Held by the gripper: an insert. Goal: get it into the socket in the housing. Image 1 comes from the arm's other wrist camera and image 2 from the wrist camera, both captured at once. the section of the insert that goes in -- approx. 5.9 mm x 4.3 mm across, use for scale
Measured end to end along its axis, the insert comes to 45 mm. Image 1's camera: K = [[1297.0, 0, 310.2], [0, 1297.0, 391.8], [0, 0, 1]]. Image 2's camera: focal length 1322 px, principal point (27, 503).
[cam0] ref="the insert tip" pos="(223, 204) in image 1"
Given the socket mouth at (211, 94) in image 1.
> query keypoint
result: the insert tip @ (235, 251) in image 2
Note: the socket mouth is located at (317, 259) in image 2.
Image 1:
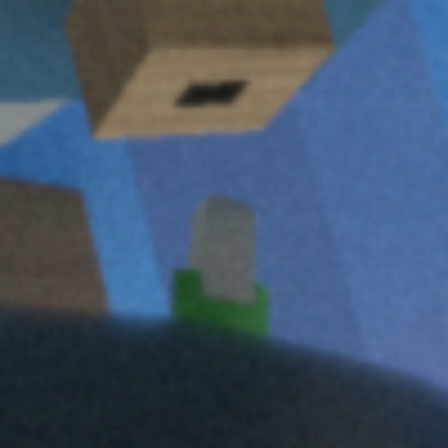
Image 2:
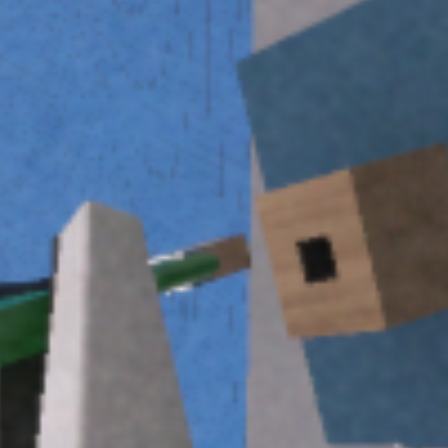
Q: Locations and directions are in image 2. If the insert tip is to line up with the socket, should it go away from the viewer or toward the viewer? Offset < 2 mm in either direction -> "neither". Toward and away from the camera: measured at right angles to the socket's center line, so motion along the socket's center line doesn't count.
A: neither

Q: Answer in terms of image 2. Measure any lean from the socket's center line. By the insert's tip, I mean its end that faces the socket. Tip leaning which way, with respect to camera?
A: Away from the camera.

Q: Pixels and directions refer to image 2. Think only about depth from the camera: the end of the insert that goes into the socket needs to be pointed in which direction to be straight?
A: Toward the camera

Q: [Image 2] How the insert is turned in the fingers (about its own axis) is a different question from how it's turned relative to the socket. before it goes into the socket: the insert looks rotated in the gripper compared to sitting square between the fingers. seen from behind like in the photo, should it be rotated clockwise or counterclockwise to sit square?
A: counterclockwise

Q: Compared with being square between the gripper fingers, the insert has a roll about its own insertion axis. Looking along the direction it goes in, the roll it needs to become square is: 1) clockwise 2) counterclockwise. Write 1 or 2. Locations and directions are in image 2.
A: 2

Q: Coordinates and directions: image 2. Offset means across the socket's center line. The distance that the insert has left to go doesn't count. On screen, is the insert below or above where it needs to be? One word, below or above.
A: above

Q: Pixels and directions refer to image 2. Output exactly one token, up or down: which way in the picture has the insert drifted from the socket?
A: up
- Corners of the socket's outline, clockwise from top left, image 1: (191, 83), (248, 82), (230, 104), (174, 106)
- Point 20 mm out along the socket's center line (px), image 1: (257, 267)
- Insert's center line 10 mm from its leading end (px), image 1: (221, 288)
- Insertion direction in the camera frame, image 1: [-0.26, -0.95, 0.17]
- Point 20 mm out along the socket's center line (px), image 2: (182, 300)
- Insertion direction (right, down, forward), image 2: [0.89, -0.31, 0.33]
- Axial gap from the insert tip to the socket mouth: 11.2 mm
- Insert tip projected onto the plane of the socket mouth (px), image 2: (309, 229)
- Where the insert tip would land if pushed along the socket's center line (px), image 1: (198, 110)
